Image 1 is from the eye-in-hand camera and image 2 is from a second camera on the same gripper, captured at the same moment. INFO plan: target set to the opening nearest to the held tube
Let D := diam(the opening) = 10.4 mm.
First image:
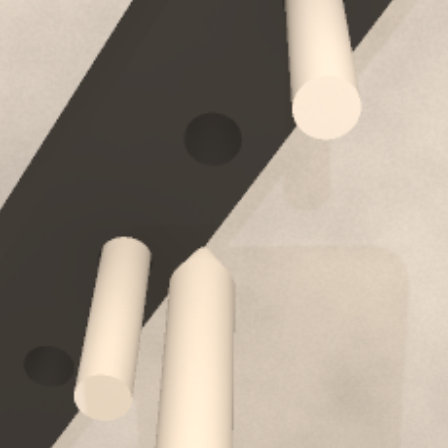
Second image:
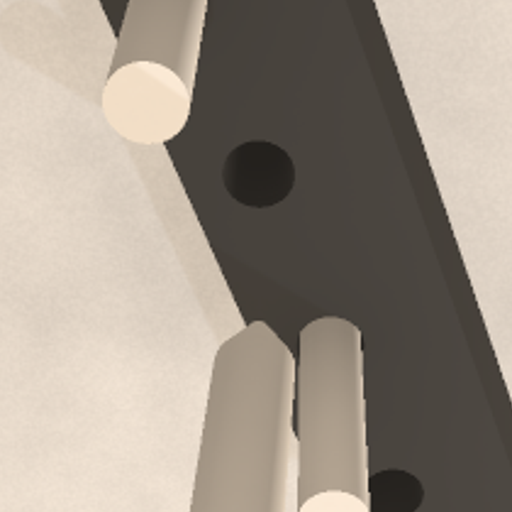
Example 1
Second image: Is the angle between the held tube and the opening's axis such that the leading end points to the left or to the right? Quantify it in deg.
2 deg right
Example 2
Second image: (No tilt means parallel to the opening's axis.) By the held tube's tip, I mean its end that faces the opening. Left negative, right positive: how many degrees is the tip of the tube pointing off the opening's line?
2°
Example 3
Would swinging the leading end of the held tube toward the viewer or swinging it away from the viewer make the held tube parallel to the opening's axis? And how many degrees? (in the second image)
1 deg toward
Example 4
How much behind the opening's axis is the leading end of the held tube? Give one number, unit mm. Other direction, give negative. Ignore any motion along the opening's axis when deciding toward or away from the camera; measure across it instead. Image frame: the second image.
0.4
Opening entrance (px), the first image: x=212, y=139
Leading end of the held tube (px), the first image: x=203, y=254
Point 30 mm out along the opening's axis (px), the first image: x=207, y=224
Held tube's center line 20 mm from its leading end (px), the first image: x=199, y=335
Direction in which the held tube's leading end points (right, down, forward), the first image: [0.01, -0.61, 0.79]
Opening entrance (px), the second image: x=258, y=174
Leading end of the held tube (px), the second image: x=259, y=329
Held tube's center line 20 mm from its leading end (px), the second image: x=247, y=424
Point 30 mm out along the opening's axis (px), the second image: x=251, y=280
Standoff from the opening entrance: 40.9 mm
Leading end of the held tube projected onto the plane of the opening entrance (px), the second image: x=267, y=177
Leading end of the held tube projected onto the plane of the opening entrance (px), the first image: x=211, y=133
